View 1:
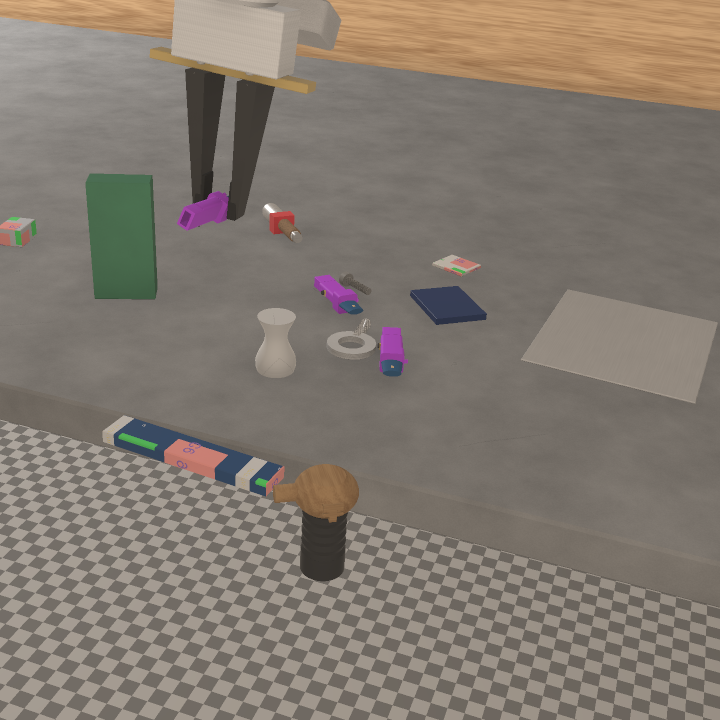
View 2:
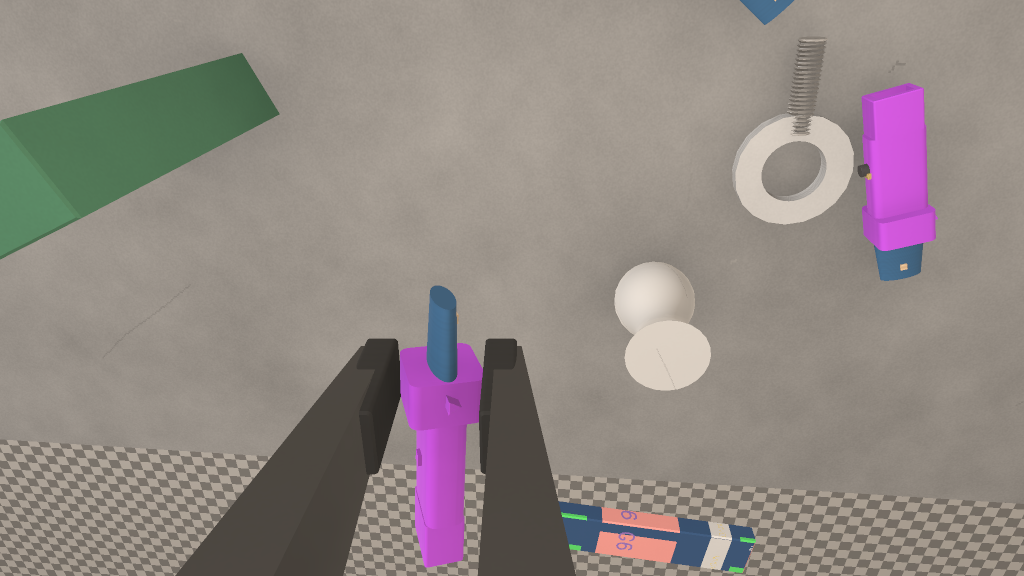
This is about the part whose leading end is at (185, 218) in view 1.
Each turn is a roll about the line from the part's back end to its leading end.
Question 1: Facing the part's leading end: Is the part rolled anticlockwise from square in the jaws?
No
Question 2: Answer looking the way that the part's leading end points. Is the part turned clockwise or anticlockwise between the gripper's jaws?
Anticlockwise
